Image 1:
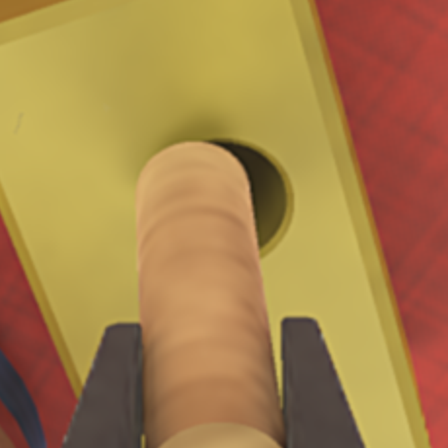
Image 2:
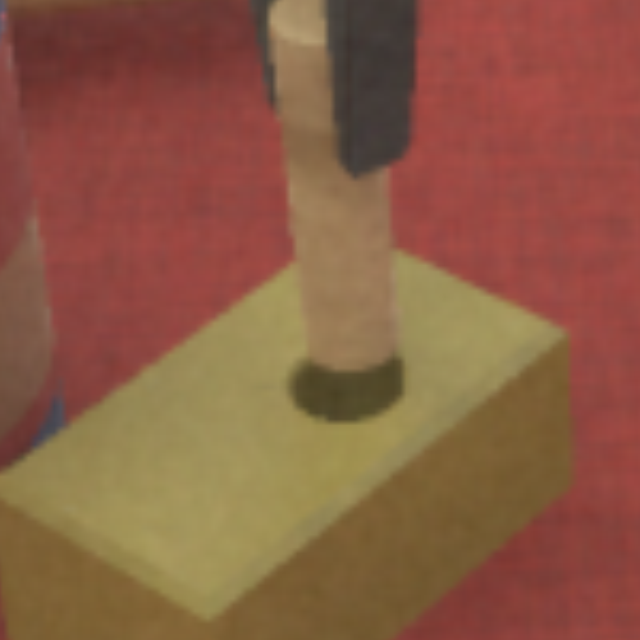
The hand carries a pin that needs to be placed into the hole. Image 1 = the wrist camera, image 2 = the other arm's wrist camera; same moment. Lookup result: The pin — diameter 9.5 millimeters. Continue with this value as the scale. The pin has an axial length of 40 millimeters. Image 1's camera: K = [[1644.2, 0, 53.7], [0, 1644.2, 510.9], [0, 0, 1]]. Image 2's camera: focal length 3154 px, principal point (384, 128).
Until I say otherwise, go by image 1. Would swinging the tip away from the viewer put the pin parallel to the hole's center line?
yes
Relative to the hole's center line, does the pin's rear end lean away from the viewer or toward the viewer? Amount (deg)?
2.5° away
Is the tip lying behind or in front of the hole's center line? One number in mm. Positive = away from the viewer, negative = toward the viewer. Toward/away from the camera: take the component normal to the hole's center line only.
-2.5
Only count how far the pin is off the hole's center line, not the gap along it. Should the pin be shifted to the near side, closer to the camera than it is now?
No
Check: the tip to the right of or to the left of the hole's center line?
left
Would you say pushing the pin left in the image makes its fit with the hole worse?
Yes
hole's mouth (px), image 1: (221, 206)
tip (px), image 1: (192, 194)
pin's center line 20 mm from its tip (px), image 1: (203, 320)
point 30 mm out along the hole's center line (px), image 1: (230, 390)
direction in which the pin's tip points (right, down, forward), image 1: [0.02, -0.62, 0.79]
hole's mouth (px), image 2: (347, 381)
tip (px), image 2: (353, 339)
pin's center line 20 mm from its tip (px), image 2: (337, 182)
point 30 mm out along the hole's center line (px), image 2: (328, 132)
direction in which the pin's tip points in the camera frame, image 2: [0.07, 0.79, 0.61]
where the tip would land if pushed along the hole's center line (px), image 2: (354, 359)
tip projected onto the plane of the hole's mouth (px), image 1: (191, 181)
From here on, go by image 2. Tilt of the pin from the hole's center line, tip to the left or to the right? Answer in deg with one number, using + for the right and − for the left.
1.1
